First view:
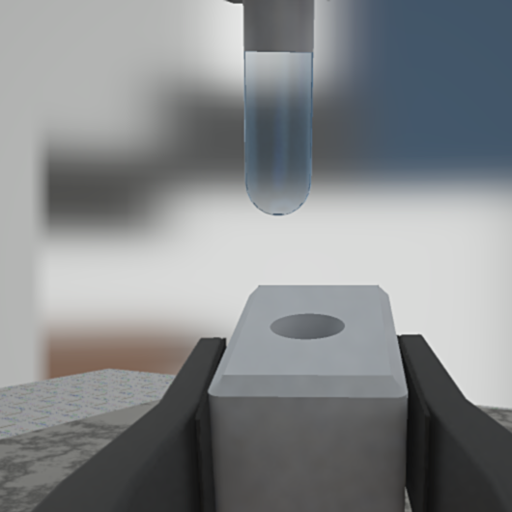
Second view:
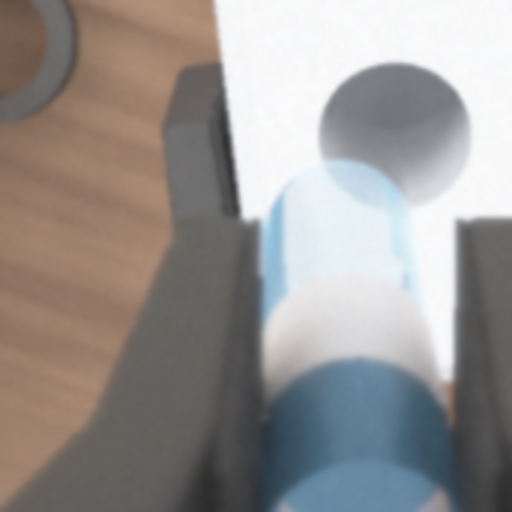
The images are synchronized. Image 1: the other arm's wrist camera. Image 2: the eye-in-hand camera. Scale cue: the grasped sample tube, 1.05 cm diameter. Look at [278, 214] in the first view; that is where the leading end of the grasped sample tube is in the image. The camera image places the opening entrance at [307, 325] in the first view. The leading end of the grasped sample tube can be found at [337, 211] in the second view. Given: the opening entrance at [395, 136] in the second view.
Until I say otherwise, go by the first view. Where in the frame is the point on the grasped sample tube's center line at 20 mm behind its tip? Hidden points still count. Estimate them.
[278, 86]

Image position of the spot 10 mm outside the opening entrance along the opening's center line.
[306, 268]

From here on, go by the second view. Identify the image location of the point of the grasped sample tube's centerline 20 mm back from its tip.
[346, 320]

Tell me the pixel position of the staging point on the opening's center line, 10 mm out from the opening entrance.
[397, 176]

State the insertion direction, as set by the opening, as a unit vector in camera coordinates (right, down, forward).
[0.01, -0.25, 0.97]

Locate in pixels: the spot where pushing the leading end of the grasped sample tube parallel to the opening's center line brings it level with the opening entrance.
[338, 133]

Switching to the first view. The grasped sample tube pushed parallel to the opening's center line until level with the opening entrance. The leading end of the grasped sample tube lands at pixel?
[281, 324]

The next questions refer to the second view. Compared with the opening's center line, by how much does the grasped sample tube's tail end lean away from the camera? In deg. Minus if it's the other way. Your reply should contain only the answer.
1

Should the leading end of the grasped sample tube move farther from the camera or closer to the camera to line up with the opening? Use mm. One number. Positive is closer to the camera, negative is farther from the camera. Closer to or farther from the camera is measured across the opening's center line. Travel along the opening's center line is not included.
0

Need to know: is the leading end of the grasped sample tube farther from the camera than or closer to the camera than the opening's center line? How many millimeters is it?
0 mm

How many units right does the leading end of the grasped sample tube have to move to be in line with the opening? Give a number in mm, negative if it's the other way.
4

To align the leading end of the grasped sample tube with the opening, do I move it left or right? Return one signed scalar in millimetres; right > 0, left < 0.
4

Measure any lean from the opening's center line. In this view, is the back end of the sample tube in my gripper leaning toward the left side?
No
